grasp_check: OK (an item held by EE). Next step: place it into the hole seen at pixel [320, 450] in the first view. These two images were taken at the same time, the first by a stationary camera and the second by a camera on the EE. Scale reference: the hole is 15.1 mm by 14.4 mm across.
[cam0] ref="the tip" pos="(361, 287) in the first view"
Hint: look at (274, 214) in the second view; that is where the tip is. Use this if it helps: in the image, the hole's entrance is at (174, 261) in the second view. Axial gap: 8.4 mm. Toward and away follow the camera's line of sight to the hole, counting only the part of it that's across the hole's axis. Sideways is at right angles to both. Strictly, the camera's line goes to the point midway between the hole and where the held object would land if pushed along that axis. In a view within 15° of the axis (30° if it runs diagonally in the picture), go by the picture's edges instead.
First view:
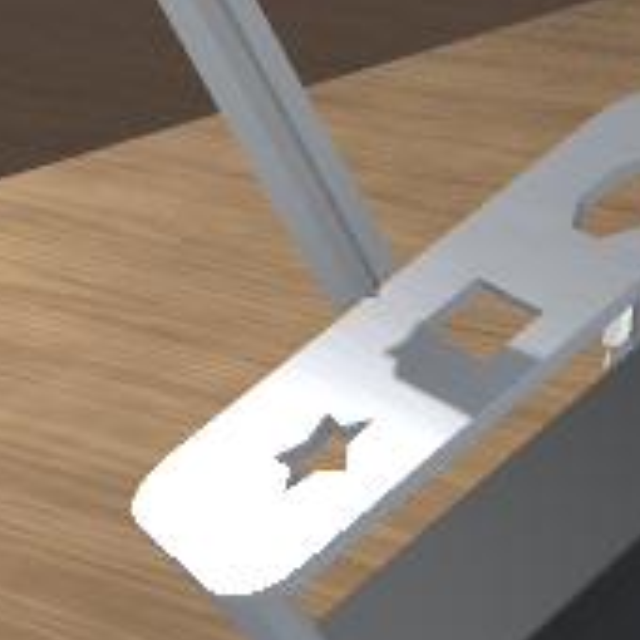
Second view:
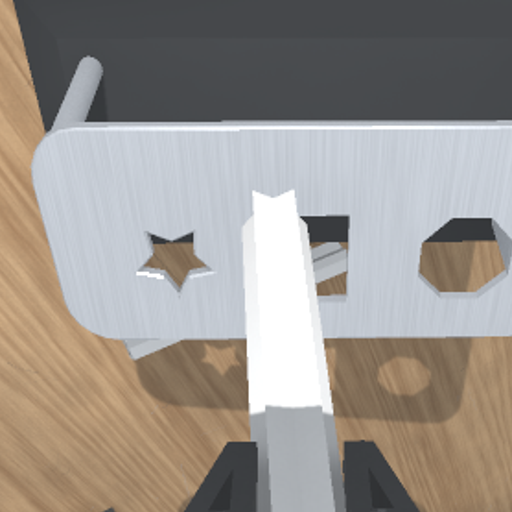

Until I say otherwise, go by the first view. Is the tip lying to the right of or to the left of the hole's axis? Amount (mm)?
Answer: right, 17.6 mm

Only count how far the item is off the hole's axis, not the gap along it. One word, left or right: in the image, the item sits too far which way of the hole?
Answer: right

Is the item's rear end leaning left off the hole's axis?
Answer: no

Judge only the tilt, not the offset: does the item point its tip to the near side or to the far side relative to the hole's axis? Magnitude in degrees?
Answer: near side, 1 degree

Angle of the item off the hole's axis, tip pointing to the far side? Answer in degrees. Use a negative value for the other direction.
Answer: -1

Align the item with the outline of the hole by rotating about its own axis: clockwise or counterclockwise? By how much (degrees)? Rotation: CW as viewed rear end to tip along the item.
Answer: 0 degrees

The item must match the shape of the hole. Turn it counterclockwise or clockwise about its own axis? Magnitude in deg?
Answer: 0 degrees

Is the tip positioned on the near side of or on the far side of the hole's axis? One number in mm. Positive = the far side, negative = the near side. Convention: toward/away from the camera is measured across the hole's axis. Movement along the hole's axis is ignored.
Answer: 19.0
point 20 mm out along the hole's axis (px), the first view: (249, 346)
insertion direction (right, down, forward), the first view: [0.39, 0.78, 0.48]
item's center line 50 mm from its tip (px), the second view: (290, 395)
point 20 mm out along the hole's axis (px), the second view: (164, 321)
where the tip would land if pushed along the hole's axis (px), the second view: (274, 191)
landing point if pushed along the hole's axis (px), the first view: (387, 328)

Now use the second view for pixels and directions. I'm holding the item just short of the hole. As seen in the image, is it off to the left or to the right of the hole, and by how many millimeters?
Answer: To the right, 18.2 mm

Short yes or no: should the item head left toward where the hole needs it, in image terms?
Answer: Yes

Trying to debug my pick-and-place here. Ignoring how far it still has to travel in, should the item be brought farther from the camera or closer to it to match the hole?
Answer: Farther

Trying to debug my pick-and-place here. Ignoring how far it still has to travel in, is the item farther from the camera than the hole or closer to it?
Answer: Closer
